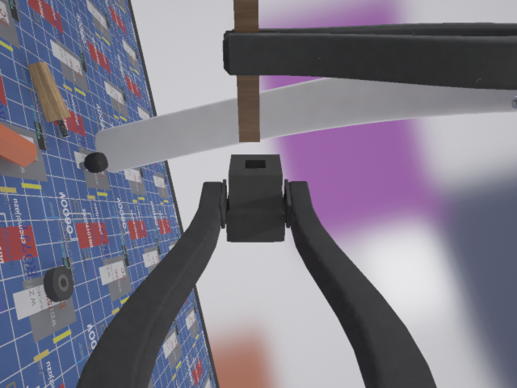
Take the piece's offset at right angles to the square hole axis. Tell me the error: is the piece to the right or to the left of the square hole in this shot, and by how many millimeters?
To the left, 2.0 millimeters
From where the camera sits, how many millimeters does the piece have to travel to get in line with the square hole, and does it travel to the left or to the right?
2.0 mm, to the right
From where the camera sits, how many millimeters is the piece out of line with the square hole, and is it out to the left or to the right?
2.0 mm, to the left
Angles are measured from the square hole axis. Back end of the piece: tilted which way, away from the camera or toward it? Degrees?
Toward the camera, 3°
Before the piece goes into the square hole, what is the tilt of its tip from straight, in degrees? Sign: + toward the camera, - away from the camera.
-3°
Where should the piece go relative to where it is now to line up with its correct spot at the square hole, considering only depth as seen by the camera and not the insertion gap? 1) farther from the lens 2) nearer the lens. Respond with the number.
1
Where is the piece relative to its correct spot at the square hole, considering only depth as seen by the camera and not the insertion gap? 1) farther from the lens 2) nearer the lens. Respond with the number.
2
